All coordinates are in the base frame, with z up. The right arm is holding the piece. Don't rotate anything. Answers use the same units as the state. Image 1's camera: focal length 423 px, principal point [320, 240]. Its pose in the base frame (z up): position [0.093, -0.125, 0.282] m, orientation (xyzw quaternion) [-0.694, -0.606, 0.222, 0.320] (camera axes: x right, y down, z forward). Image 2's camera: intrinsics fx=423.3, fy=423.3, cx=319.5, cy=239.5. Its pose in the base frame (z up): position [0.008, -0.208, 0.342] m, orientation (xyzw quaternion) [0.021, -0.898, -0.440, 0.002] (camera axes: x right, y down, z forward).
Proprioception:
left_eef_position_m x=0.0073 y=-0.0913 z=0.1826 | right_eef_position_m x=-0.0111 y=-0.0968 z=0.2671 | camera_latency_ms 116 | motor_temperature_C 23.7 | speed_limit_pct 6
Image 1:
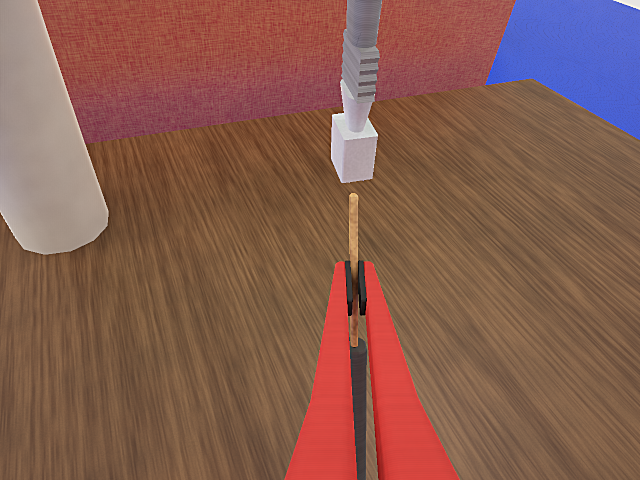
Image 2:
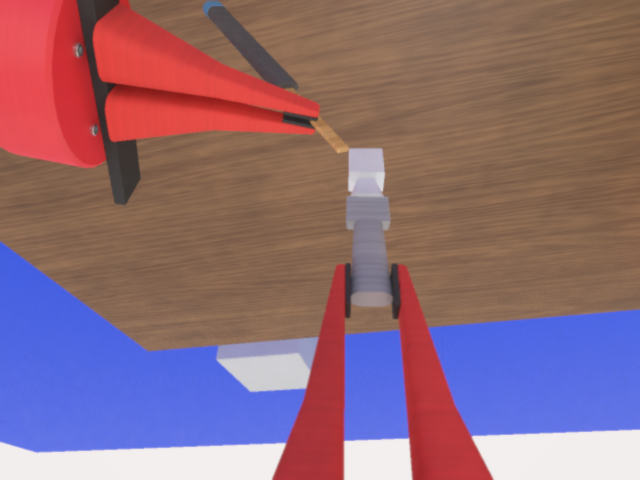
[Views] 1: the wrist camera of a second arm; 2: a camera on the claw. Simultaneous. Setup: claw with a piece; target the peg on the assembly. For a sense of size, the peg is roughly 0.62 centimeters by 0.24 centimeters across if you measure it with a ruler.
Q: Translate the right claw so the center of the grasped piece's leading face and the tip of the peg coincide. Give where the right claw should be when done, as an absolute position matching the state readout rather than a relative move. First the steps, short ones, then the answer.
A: Now at x=-0.0111 y=-0.0968 z=0.2671
Move by x=0.0088 y=-0.0007 z=-0.0032
x: -0.0111 + 0.0088 = -0.0023
y: -0.0968 - 0.0007 = -0.0975
z: 0.2671 - 0.0032 = 0.2639
=> x=-0.0023 y=-0.0975 z=0.2639
